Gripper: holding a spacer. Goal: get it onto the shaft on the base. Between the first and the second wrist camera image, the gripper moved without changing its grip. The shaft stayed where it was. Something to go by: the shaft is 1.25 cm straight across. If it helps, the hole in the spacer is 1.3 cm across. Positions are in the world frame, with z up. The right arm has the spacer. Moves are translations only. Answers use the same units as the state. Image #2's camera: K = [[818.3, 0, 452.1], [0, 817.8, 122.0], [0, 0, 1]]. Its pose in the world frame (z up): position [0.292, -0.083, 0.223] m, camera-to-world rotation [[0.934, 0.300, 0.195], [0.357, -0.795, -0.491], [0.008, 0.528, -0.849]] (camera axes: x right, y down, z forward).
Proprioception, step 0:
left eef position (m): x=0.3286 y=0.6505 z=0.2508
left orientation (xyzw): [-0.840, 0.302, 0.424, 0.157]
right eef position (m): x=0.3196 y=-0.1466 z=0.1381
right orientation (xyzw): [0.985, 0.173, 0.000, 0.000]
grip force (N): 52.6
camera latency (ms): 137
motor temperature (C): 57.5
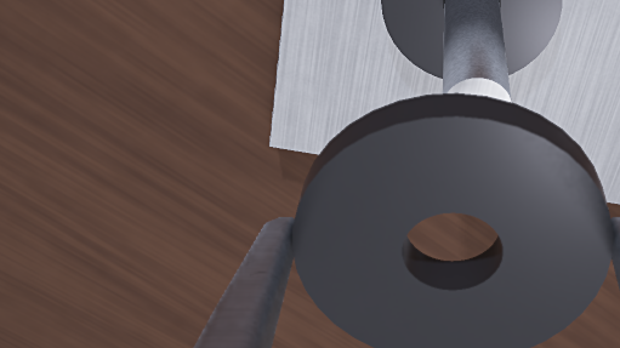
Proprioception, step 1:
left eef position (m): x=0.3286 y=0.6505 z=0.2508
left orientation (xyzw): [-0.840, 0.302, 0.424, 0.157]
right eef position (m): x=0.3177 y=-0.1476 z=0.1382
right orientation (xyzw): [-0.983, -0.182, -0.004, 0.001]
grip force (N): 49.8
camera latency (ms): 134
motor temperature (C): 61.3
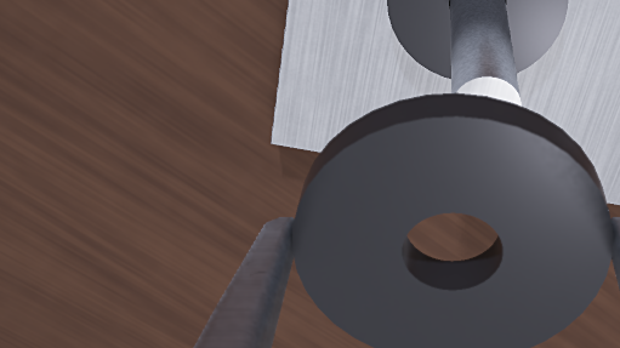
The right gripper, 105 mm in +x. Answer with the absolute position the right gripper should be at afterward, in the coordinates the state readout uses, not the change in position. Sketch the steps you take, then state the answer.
Now at x=0.3177 y=-0.1476 z=0.1382
Move by x=0.1050 y=0.0000 z=0.0000
x: 0.3177 + 0.1050 = 0.4227
y: -0.1476 + 0.0000 = -0.1476
z: 0.1382 + 0.0000 = 0.1382
=> x=0.4227 y=-0.1476 z=0.1382
